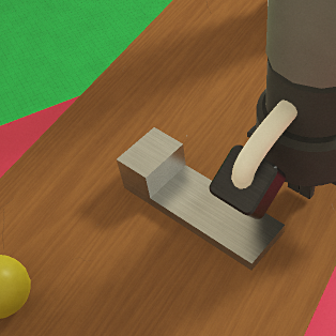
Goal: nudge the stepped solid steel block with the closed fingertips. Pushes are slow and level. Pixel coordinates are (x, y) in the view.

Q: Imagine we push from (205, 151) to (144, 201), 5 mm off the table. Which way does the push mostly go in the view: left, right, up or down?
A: left

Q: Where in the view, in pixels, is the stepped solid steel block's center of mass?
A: (183, 189)

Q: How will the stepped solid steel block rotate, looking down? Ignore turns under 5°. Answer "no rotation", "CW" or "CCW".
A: CCW
